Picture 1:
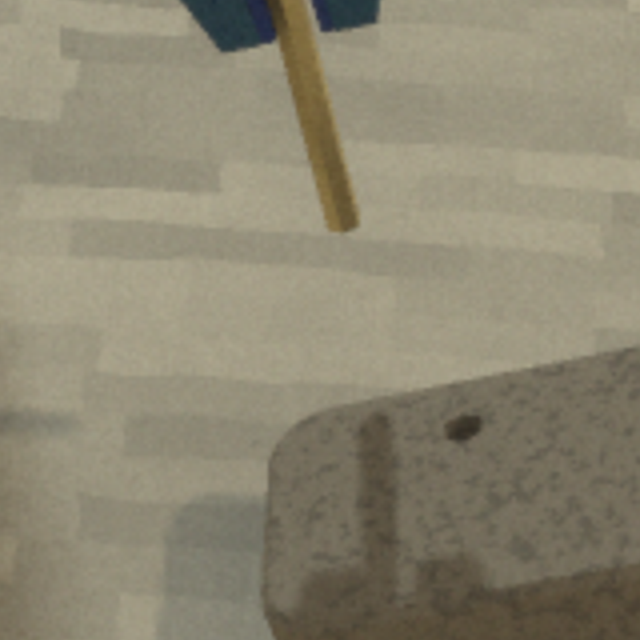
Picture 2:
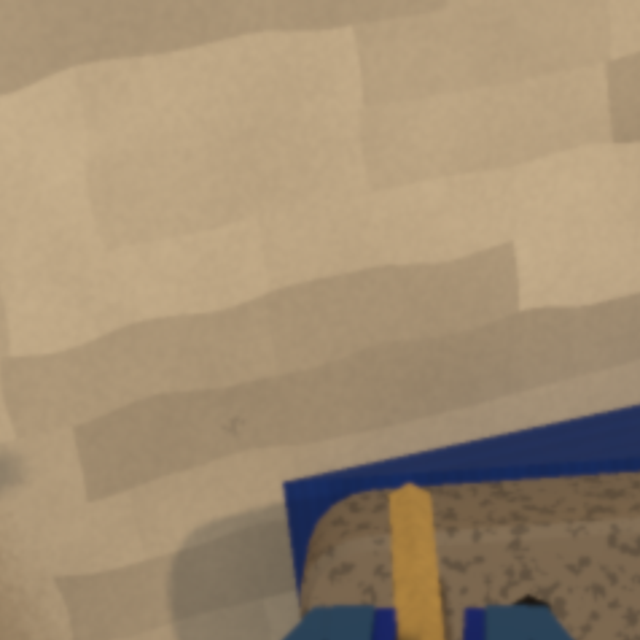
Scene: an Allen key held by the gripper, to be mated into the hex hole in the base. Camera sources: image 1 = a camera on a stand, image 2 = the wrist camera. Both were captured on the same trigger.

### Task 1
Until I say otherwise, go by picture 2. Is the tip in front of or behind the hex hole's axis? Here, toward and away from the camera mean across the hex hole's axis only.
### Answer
in front
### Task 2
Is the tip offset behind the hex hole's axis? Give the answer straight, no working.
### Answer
no
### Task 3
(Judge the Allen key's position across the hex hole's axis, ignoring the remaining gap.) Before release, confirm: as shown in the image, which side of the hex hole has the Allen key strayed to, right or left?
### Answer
Left
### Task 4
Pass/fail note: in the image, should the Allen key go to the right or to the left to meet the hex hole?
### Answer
To the right
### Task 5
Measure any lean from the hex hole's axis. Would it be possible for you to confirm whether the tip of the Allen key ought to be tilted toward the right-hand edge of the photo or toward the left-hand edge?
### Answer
It ought to be tilted toward the right-hand edge.
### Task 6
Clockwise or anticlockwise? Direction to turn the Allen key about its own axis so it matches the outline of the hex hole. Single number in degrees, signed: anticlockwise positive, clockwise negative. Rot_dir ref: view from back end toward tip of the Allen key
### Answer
4
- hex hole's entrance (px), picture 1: (462, 428)
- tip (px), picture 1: (344, 225)
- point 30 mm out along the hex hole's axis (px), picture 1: (398, 230)
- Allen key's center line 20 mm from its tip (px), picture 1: (309, 90)
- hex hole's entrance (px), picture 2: (529, 616)
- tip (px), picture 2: (409, 503)
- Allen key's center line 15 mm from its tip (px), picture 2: (414, 572)
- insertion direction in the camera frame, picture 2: [-0.01, -0.48, 0.88]
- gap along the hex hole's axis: 17.6 mm
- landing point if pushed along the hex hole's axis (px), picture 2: (415, 433)
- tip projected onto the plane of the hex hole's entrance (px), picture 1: (381, 334)
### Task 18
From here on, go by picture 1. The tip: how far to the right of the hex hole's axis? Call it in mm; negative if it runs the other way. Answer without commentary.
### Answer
-5.8
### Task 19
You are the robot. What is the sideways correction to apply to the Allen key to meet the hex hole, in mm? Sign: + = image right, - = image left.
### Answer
+5.8 mm
